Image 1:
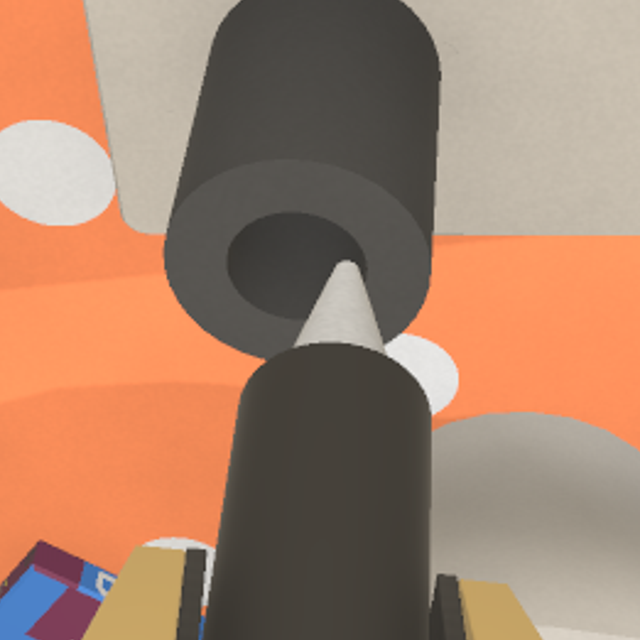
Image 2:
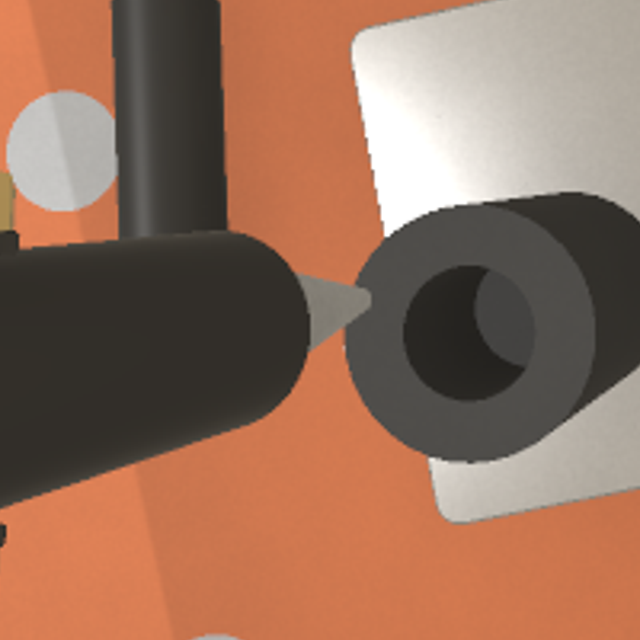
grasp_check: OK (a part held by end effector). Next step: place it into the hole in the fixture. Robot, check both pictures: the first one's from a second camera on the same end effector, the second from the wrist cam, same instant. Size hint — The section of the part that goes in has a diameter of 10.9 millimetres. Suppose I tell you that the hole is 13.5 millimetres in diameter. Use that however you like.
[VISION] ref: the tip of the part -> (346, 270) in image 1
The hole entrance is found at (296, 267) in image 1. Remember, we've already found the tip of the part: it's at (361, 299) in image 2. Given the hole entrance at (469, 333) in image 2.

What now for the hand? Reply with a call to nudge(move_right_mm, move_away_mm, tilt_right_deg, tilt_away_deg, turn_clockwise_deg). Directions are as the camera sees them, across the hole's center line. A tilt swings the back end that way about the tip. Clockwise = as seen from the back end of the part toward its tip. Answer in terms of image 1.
nudge(-4.6, 7.1, -1, 5, 0)
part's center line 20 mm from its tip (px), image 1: (334, 418)
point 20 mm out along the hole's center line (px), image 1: (275, 417)
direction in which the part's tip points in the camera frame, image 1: [0.07, -0.58, 0.81]
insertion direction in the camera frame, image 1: [0.09, -0.64, 0.76]
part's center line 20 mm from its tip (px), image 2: (219, 329)
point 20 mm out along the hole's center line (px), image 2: (377, 369)
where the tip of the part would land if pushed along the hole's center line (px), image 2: (398, 290)
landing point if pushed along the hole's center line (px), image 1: (352, 216)

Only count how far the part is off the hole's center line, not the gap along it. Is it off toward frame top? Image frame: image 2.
Yes
